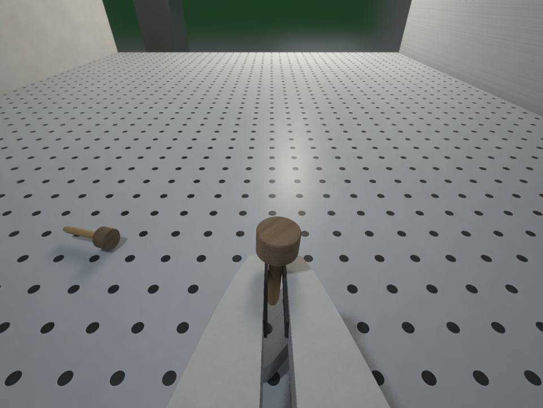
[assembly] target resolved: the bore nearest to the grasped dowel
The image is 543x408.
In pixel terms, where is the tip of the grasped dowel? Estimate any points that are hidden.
(272, 301)
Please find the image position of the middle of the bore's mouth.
(266, 328)
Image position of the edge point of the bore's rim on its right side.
(272, 328)
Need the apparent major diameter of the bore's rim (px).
12
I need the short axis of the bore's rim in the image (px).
11
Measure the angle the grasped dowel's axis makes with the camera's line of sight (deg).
33
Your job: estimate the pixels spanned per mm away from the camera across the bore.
1.7
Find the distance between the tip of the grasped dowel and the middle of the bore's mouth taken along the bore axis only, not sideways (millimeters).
29.4
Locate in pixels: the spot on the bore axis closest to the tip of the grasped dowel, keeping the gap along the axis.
(266, 299)
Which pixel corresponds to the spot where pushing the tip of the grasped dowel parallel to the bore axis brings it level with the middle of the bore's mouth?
(272, 330)
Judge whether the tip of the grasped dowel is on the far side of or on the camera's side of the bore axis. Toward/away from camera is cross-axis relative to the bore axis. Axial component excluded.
Camera's side
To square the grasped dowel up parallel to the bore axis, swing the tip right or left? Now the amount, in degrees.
3° right
